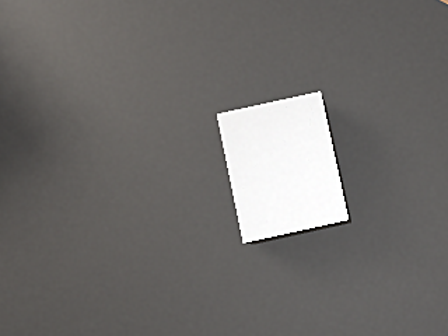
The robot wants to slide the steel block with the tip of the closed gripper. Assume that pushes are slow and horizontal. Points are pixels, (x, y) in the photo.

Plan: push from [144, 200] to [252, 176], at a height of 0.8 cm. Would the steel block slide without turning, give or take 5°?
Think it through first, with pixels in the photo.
In the photo, it goes mostly right.
The center of mass is at [286, 170].
The push's line passes through the center of mass.
Pushing right, through the center of mass, slides it with almost no turn.
Answer: Yes
